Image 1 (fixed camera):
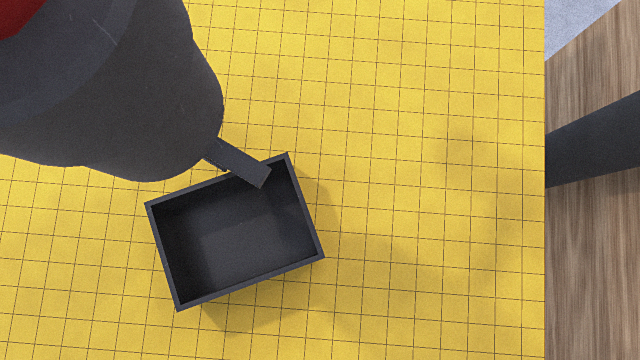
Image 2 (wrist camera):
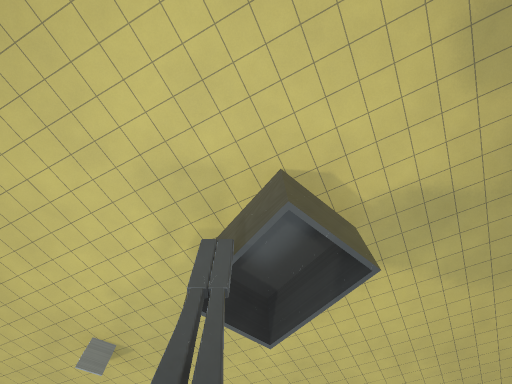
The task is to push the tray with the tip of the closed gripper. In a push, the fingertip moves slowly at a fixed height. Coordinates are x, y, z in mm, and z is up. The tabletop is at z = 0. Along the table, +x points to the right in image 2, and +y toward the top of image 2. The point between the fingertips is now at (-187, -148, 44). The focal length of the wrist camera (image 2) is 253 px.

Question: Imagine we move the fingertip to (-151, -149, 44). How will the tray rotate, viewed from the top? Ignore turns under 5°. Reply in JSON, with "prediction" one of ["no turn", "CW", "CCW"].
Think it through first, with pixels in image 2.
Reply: The push goes from (217, 243) to (275, 243).
In image 2, it goes mostly right.
The center of mass is at (274, 259). Projected to the push's height, it's at (277, 284).
The push's line passes above the center of mass.
Pushing right, above the center of mass, turns it clockwise.
Answer: {"prediction": "CW"}

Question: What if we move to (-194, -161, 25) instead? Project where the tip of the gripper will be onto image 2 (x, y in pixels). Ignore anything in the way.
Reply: (212, 240)

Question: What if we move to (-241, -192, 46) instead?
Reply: (145, 294)

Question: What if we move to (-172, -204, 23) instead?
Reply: (245, 281)

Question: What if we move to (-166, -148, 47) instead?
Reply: (251, 247)

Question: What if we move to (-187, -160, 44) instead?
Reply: (219, 257)

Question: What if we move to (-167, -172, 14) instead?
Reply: (250, 242)

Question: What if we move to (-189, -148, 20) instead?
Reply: (219, 222)
